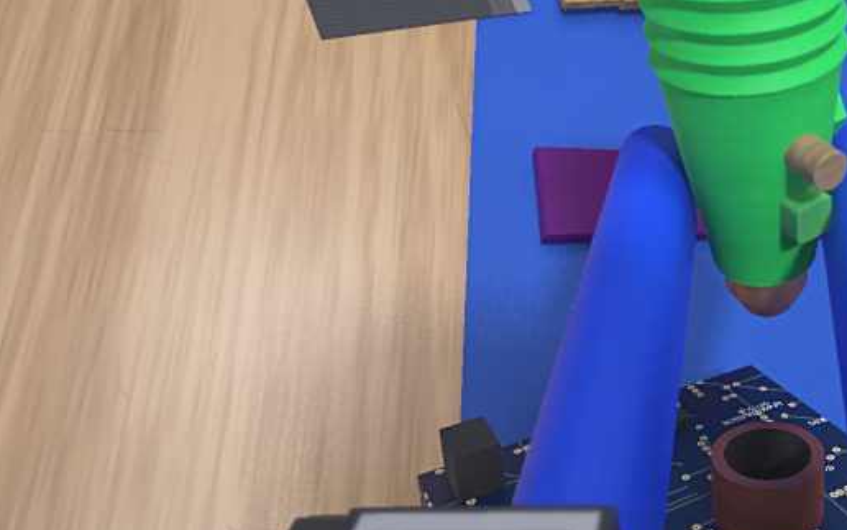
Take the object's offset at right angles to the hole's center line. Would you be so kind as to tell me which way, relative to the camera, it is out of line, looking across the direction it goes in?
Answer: Away from the camera
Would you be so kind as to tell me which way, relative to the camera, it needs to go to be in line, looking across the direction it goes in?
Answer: Toward the camera
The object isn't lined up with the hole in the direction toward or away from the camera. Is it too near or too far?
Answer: Too far
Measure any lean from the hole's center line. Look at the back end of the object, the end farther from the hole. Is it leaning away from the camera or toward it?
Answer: Toward it
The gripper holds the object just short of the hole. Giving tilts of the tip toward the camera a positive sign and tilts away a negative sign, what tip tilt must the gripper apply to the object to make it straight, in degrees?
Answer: +20°
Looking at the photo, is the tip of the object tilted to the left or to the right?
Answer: To the right.
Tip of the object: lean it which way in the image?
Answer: Left
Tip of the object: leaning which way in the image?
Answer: Right
